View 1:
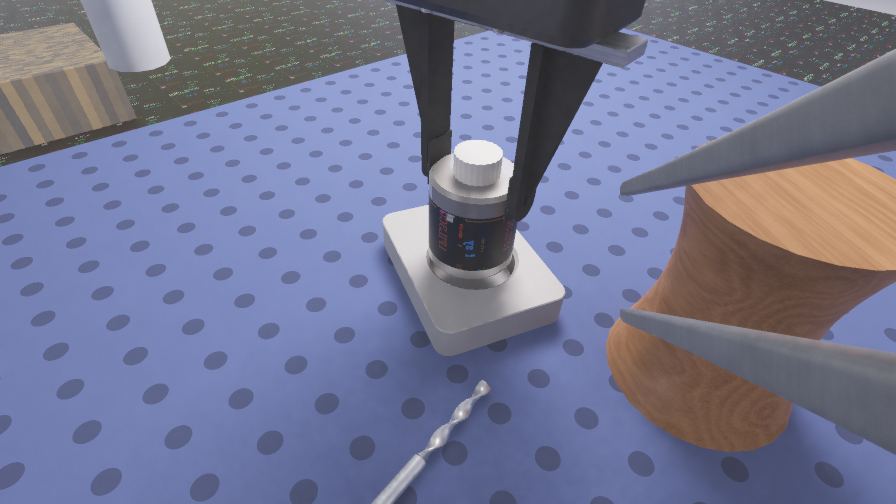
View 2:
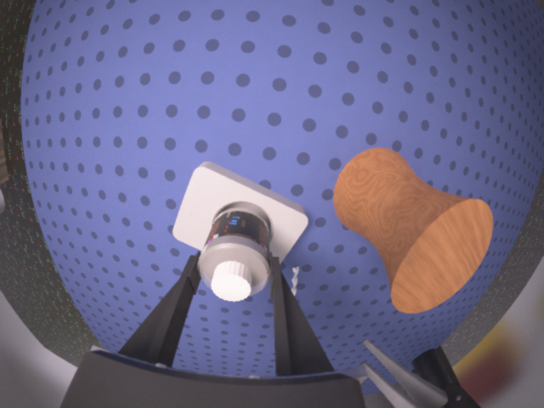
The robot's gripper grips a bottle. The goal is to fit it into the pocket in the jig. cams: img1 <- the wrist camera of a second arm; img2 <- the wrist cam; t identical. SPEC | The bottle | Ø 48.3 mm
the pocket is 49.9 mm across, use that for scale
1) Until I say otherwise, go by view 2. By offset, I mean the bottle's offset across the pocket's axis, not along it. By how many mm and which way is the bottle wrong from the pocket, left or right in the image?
1.4 mm left
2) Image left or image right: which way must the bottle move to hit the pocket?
Image right
